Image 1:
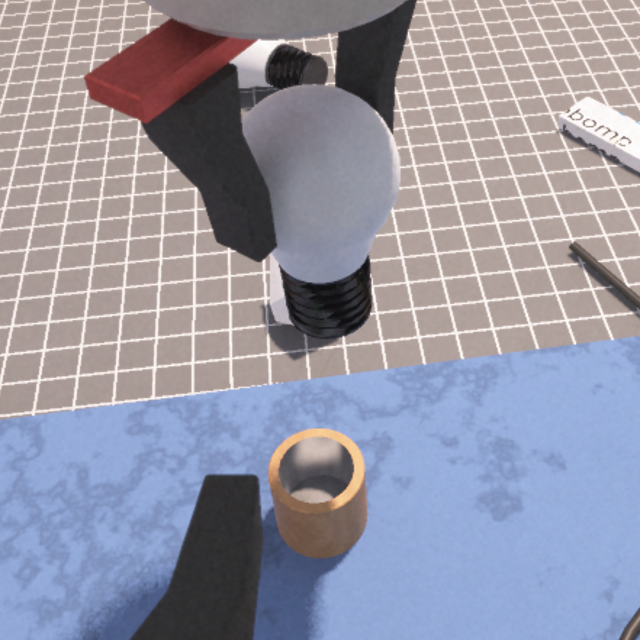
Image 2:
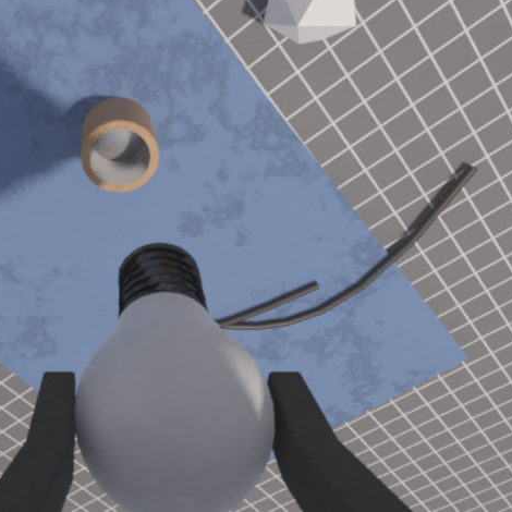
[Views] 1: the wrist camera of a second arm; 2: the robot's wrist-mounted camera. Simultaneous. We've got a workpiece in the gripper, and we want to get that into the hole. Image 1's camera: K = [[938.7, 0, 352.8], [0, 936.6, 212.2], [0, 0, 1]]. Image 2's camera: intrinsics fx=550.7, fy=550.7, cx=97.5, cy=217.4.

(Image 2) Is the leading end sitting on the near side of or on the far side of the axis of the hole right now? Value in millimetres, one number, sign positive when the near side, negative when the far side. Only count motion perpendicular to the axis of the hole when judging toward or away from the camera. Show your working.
Image 2: leading end at (158, 274), hole at (119, 157)
Image 1: leading end at (330, 307), hole at (316, 468)
Let g be the gap along the axis, d the offset away from image 2's camera, and s the offset to the right in image 2
s ≈ 8.9 mm
In image 2 it looks 37.6 mm out along the axis: 0.4 g + 0.91 d - 0.04 s = 37.6
In image 1 it looks 45.6 mm out along the axis: 0.53 g - 0.48 d + 0.7 s = 45.6
Solving: g = 80.2 mm, d = 6.5 mm
So: -6.5

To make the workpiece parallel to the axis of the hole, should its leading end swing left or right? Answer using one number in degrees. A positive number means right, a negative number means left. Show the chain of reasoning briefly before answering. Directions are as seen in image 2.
Leading end at (158, 274)
50 mm back along its center line: (170, 398)
If it were straight, that would be at (179, 398)
The difference has a component of 8.4 px left
At about 4.24 px/mm, that's 8.4 / 4.24 = 2.0 mm
Its back end leans asin(2.0 / 50) = 2° that way, so its leading end points right
So: -2

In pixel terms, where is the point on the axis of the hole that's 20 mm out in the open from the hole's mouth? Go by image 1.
(312, 436)

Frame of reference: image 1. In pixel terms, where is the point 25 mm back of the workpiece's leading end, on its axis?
(323, 250)

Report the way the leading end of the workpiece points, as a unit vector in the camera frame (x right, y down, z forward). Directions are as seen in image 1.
[0.07, 0.71, 0.70]

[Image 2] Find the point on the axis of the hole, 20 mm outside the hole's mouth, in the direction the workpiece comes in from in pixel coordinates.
(121, 177)

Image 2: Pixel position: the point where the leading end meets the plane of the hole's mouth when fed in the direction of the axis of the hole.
(141, 168)

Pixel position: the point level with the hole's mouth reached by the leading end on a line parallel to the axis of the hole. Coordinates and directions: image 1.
(343, 455)
